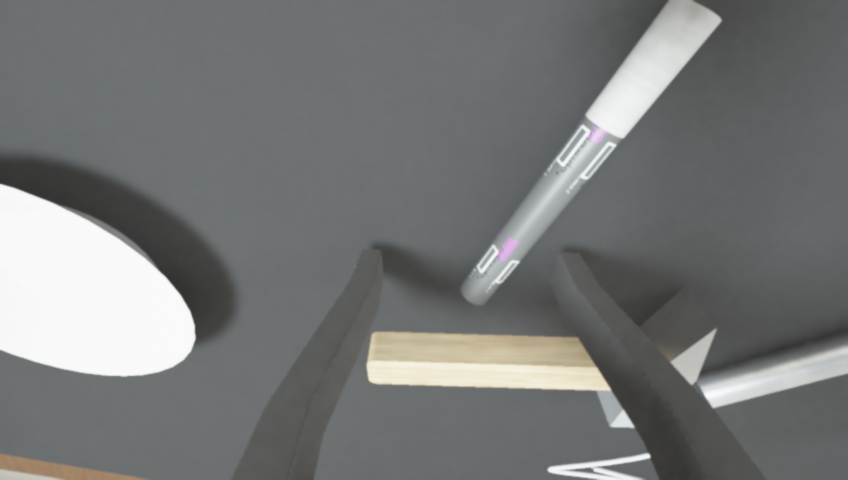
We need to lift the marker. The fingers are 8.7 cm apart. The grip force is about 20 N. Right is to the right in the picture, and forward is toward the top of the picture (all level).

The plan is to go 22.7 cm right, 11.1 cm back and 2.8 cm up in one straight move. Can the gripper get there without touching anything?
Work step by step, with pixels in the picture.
Path of the gripper's tip: (468, 266) to (817, 430)
Height above the table: 0.7 cm to 3.5 cm
After 4.6 cm, a finger hits the marker at (462, 294).
Answer: No.
